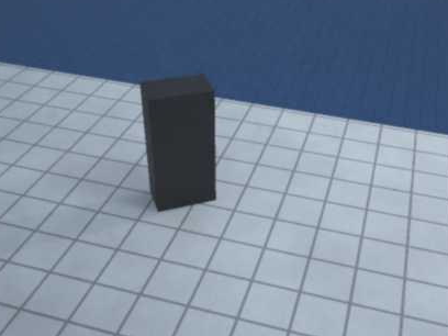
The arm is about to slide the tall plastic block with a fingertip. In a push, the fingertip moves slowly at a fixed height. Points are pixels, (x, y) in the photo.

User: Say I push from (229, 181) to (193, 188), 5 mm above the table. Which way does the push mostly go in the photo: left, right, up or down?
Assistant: left

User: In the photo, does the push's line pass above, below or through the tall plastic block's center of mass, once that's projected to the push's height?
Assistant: Through it

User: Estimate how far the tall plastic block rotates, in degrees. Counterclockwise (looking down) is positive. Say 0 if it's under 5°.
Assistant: 0
